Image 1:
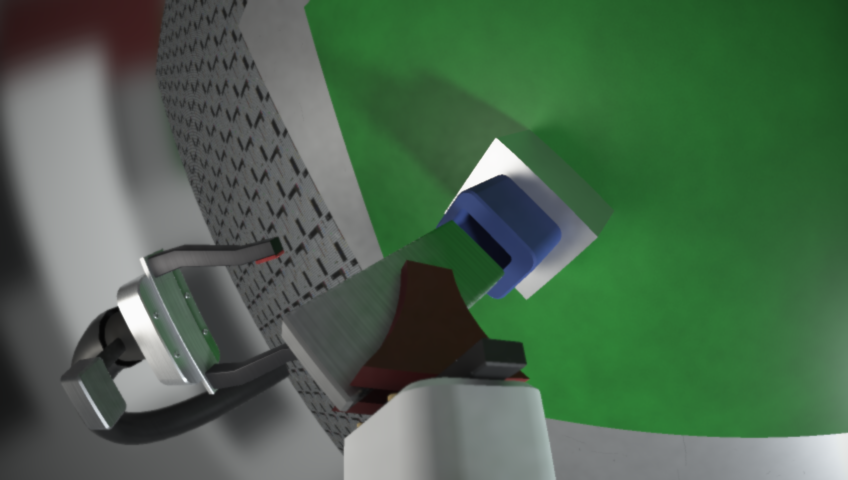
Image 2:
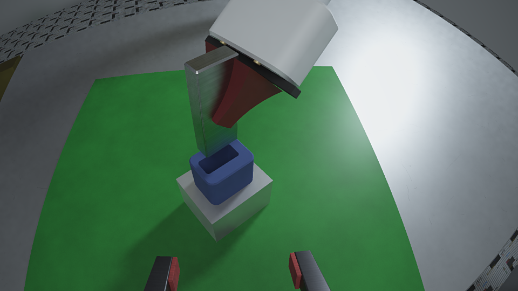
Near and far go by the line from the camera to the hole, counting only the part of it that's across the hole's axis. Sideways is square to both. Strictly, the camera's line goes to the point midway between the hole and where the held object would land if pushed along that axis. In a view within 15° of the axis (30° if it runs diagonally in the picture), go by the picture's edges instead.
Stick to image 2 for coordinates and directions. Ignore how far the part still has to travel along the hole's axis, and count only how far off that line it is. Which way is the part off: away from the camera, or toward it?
away
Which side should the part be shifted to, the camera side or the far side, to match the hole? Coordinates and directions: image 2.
The camera side, 4.9 mm.
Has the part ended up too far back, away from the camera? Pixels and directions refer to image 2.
Yes
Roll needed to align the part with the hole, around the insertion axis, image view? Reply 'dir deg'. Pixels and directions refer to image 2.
cw 2.1
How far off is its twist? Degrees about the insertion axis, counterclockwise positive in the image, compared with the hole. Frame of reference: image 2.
+2.1
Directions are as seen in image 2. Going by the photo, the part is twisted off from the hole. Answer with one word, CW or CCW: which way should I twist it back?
CW
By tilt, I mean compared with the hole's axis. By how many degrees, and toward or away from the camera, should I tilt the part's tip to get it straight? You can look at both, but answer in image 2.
2.0 degrees, toward the camera.
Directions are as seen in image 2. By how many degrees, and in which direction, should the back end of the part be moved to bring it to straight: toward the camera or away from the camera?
2.0°, away from the camera
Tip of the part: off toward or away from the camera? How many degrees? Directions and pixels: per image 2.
Away, 2.0°
